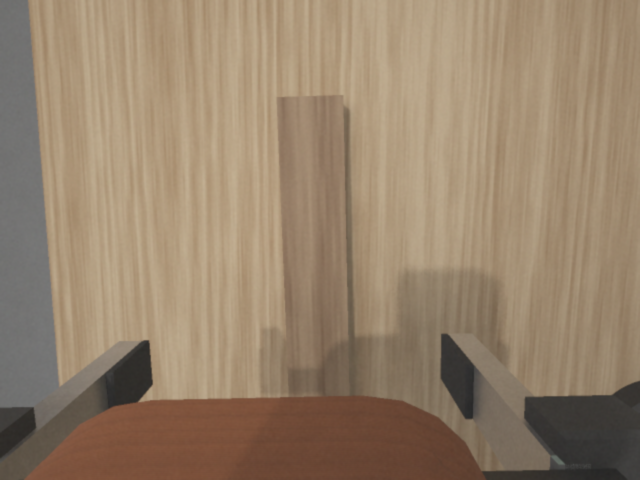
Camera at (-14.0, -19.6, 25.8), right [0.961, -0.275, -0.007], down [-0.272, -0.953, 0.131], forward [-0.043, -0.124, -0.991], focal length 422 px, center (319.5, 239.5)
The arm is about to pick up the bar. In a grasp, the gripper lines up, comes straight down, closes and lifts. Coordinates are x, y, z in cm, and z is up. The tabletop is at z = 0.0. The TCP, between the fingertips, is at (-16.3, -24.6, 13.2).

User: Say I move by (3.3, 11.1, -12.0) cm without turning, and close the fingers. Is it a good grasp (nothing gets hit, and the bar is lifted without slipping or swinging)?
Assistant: No

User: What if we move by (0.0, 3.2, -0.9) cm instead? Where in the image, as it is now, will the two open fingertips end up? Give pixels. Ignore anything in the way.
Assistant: (131, 261) and (409, 255)
